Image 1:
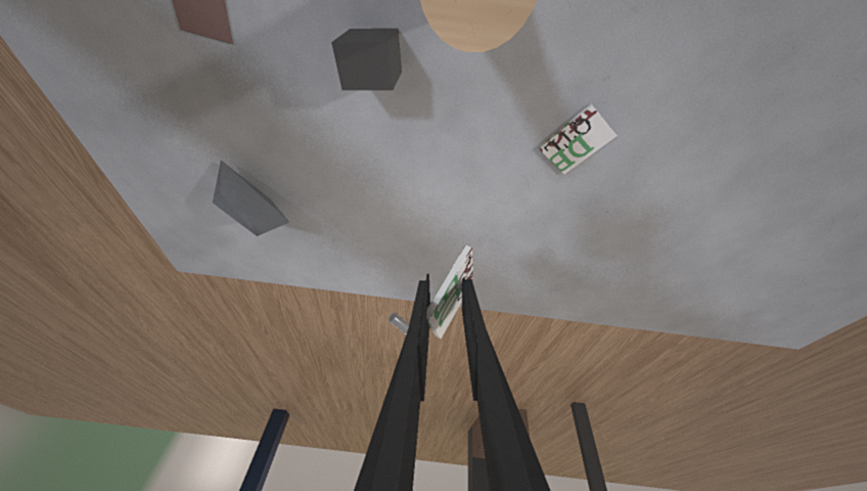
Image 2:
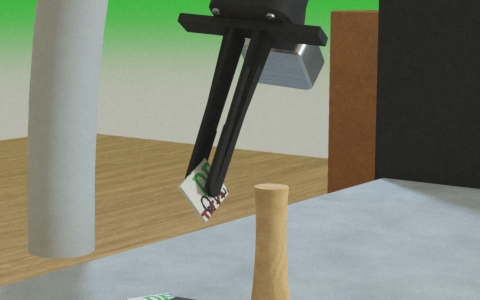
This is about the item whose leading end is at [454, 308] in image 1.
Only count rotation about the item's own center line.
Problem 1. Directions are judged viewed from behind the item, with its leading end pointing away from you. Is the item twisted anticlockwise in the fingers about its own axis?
no
